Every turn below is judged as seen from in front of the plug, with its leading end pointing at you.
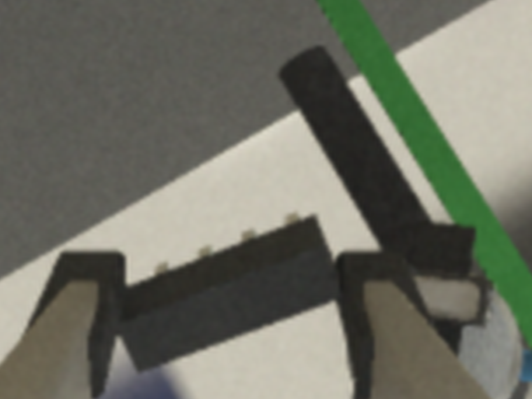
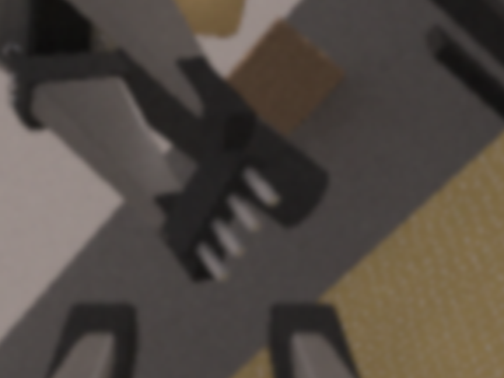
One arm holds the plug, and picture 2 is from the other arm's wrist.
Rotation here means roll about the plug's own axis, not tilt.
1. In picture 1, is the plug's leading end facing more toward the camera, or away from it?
away

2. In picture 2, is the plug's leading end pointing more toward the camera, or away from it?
toward

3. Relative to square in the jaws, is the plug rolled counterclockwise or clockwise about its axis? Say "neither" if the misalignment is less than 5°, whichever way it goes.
clockwise
